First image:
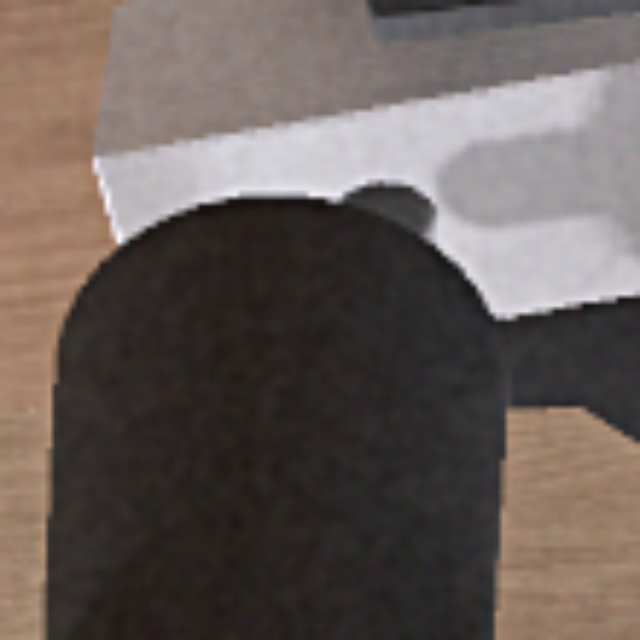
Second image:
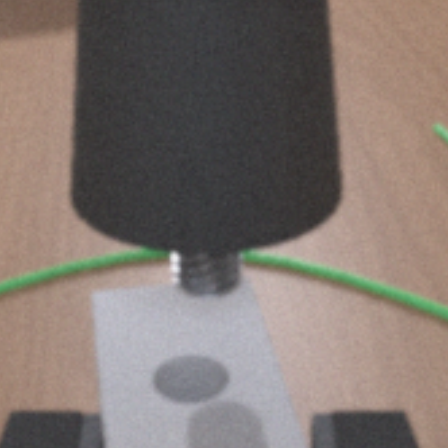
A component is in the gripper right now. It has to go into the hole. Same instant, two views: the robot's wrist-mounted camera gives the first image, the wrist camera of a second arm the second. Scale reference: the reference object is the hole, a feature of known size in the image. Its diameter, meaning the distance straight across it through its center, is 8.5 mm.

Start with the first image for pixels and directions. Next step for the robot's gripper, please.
Shift the component 7.1 mm right and 1.7 mm away from the camera. Then push it straight in.
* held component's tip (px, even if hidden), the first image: (286, 275)
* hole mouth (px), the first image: (384, 229)
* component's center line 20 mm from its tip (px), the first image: (276, 468)
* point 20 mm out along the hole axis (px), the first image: (392, 409)
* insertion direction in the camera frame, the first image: [0.00, -0.43, 0.90]
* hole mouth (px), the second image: (190, 378)
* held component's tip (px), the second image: (207, 281)
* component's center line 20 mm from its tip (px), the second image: (205, 117)
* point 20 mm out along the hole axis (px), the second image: (185, 215)
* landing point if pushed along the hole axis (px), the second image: (209, 340)
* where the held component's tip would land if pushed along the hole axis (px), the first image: (287, 211)
